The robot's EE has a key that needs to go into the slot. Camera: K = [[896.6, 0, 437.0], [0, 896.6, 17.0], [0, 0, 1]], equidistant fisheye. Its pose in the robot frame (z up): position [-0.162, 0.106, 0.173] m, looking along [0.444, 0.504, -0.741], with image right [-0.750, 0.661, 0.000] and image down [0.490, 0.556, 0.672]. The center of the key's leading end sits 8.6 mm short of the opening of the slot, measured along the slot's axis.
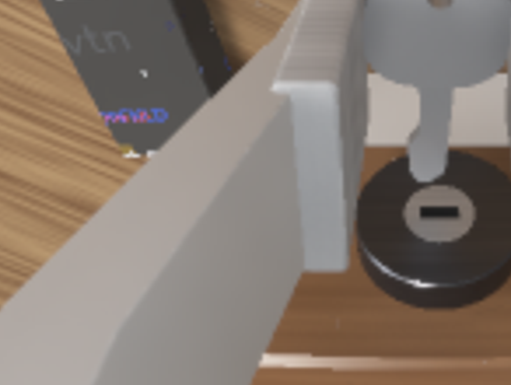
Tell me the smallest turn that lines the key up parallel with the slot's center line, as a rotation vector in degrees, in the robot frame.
[-3, 2, 4]

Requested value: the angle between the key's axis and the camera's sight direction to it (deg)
41

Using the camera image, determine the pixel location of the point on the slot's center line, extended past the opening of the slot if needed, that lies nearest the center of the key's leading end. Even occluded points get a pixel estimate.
(439, 185)

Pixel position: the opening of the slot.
(439, 213)

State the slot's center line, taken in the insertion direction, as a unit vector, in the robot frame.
[0.66, 0.75, 0.00]

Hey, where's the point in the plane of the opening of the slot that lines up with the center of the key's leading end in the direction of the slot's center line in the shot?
(424, 204)

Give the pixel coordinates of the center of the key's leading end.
(424, 176)

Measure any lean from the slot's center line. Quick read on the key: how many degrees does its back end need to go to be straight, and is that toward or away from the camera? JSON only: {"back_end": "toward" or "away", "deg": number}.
{"back_end": "toward", "deg": 3}

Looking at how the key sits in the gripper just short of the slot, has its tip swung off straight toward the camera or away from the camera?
Its tip has swung 3° toward the camera.

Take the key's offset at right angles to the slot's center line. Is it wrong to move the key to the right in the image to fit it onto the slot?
No

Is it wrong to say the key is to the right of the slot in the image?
Yes

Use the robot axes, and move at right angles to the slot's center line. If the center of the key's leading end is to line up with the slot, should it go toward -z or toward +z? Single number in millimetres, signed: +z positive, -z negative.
2

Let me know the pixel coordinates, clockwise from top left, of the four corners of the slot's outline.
(419, 207), (459, 207), (459, 219), (419, 219)

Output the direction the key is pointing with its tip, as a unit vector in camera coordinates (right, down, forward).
[-0.07, 0.78, 0.63]

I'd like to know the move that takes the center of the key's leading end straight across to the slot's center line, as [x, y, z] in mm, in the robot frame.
[-2.1, 1.8, 2.0]

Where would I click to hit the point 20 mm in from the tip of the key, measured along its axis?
(431, 96)

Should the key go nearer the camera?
Yes

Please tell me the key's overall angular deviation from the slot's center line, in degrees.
5
